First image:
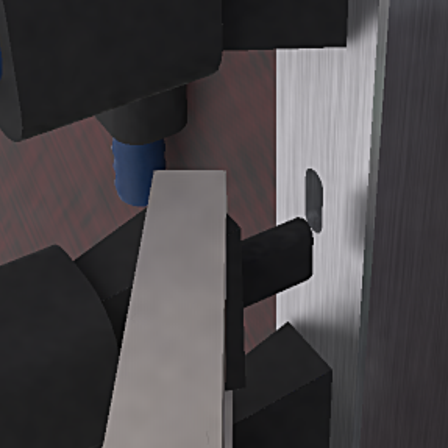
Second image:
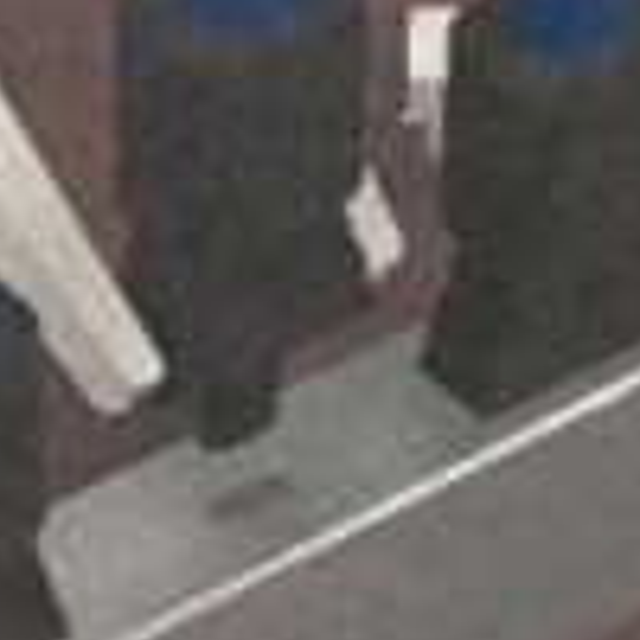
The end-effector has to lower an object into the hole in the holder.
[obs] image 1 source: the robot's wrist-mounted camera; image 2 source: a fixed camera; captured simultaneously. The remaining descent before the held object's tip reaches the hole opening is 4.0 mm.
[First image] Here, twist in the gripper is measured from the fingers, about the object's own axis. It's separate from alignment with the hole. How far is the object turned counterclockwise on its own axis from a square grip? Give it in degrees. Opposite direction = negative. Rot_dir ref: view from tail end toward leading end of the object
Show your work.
Across its leading end, its midline runs from [297, 239] to [313, 255]
Square in the fingers, that would run from [297, 239] to [313, 255]
So it's rolled about 0°
=> 0
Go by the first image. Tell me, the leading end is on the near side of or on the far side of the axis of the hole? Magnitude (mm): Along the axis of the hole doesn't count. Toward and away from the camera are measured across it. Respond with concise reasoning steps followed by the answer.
The first image: leading end at [305, 247], hole at [313, 201]
The second image: leading end at [237, 430], hole at [248, 498]
Let g be the gap along the axis, d the offset away from the first image's camera, and s the offset downward in the first image
s ≈ 4.5 mm
In the first image it looks 2.9 mm out along the axis: 0.9 g + 0.44 d - 0.01 s = 2.9
In the second image it looks -1.0 mm across the axis (right is positive): 0.99 d + 0.11 s = -1.0
Solving: g = 4.0 mm, d = -1.5 mm
=> 1.5 mm to the near side
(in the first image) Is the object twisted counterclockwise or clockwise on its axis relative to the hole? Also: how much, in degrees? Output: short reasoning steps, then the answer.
Across its leading end, its midline runs from [297, 239] to [313, 255]
Matched to the hole, that would run from [297, 239] to [313, 255]
So it's rolled about 0°
=> 0°
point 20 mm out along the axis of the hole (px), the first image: [160, 263]
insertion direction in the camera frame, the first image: [0.84, -0.35, 0.40]
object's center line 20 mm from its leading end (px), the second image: [239, 251]
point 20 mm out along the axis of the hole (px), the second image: [249, 321]
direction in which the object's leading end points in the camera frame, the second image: [0.00, 0.68, 0.73]
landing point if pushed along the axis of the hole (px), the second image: [237, 464]
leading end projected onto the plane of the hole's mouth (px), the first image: [334, 235]
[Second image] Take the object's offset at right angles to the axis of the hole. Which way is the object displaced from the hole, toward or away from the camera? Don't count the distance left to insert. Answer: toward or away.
away
